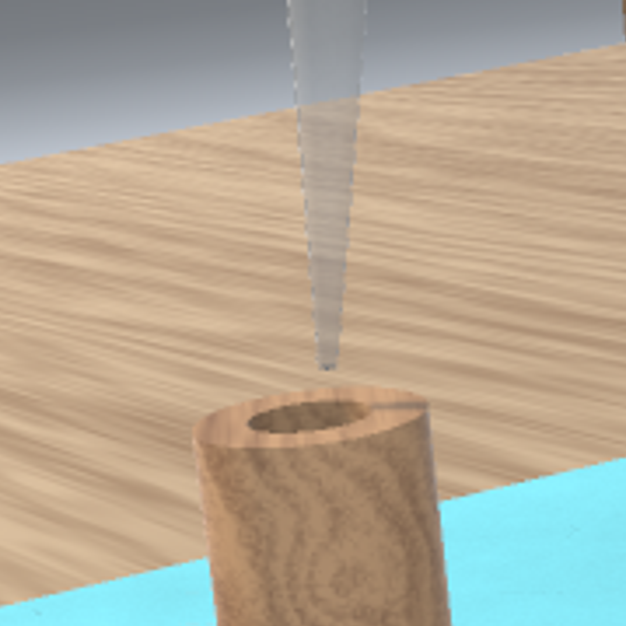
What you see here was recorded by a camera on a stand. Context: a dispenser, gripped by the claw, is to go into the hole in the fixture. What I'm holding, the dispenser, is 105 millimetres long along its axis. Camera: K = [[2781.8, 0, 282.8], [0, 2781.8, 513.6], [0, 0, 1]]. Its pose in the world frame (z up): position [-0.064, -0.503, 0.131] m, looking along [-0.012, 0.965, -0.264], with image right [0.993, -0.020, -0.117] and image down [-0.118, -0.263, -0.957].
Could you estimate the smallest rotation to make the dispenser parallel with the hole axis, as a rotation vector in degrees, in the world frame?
[-1, -6, 0]

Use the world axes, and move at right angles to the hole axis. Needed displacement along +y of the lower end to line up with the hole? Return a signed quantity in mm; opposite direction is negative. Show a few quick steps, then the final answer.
Move right ≈ -2.2 mm, along [1.00, -0.01, 0.00]
Move to the far side ≈ -3.2 mm, along [0.01, 1.00, 0.00]
y: -2.2 × -0.01 + -3.2 × 1.0 = -3.2 mm
Answer: -3.2

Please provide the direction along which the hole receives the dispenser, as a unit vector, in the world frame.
[0.00, 0.00, -1.00]

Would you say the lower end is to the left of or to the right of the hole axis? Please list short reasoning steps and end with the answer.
Lower end at (327, 367), hole at (309, 416)
Gap along the axis ≈ 3.7 mm
Pushed straight in, it lands at (332, 405)
Its miss has a component of 23.4 px right
Scale that way ≈ 10.74 px/mm
Offset = 23.4 / 10.74 = 2.2 mm
Answer: Right

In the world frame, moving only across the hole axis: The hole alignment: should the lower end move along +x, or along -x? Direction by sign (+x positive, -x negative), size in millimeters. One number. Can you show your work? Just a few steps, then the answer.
Move right ≈ -2.2 mm, along [1.00, -0.01, 0.00]
Move to the far side ≈ -3.2 mm, along [0.01, 1.00, 0.00]
x: -2.2 × 1.0 + -3.2 × 0.01 = -2.2 mm
Answer: -2.2

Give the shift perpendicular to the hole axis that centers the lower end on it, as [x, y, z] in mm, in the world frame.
[-2.2, -3.2, 0.0]

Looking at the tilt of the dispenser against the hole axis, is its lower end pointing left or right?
Left

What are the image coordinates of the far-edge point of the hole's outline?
(308, 402)

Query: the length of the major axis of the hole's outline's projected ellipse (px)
127 px

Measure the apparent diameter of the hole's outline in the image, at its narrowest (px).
29 px

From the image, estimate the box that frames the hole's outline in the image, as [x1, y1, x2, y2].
[247, 400, 372, 433]

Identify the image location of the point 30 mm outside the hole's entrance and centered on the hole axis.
(271, 93)

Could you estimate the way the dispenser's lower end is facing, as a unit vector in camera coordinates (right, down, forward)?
[0.01, 0.96, 0.28]

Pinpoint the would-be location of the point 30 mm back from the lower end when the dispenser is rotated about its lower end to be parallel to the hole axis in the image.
(290, 45)
